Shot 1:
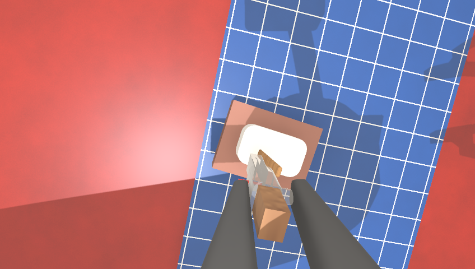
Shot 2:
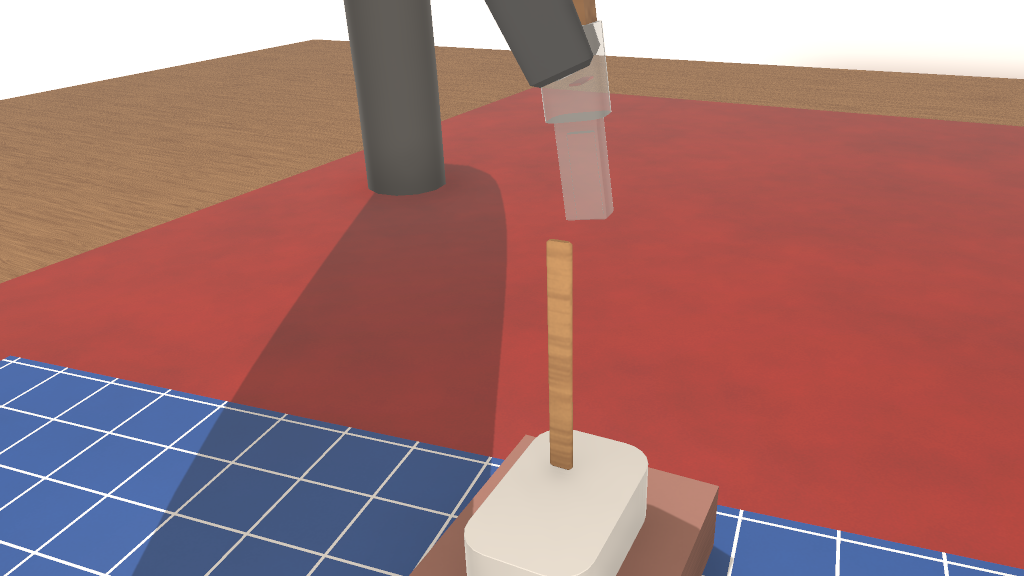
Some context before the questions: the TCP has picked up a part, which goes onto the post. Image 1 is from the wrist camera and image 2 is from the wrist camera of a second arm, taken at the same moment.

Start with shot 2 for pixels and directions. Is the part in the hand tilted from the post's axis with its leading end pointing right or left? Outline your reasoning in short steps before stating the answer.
Leading end at x=590, y=216
30 mm back along its center line: x=575, y=87
If it were straight, that would be at x=591, y=88
The difference has a component of 15.9 px left
At about 4.51 px/mm, that's 15.9 / 4.51 = 3.5 mm
Its back end leans asin(3.5 / 30) = 7° that way, so its leading end points right
So: Right
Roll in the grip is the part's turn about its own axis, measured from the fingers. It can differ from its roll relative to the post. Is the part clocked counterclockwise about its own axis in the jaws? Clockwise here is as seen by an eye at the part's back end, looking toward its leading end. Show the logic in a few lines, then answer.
Across its leading end, its midline runs from x=569, y=216 to x=610, y=215
Square in the fingers, that would run from x=568, y=218 to x=611, y=214
So it's rolled about 12° clockwise
So: No
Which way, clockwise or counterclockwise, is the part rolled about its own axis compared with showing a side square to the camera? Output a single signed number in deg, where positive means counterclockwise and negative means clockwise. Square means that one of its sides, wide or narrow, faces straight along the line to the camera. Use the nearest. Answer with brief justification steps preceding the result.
Across its leading end, its midline runs from x=569, y=216 to x=610, y=215
Square to the camera, that would run from x=568, y=218 to x=611, y=213
So it's rolled about 18° clockwise
So: -18
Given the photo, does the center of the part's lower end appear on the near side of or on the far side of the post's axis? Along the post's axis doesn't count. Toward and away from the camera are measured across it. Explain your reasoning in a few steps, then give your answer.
Shot 2: leading end at x=590, y=216, post at x=559, y=240
Shot 1: leading end at x=253, y=162, post at x=279, y=172
Let g be the gap along the axis, d the offset away from shot 2's camera, and s the offset to the right in shot 2
s ≈ 7.1 mm
In shot 2 it looks 5.8 mm out along the axis: 0.93 g + 0.37 d - 0.01 s = 5.8
In shot 1 it looks 5.9 mm across the axis (down is positive): 0.76 d - 0.65 s = 5.9
Solving: g = 0.8 mm, d = 13.8 mm
So: Far side
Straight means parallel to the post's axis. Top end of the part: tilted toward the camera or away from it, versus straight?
Away
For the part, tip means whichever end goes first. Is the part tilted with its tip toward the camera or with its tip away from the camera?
It's tilted 4° with its tip toward the camera.
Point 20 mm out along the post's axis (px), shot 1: x=289, y=182
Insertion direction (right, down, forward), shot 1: [-0.09, -0.11, 0.99]
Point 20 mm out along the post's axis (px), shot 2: x=558, y=153
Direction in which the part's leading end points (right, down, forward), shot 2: [0.15, 0.93, 0.35]
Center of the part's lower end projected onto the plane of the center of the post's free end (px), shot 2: x=590, y=219
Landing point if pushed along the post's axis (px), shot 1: x=253, y=162
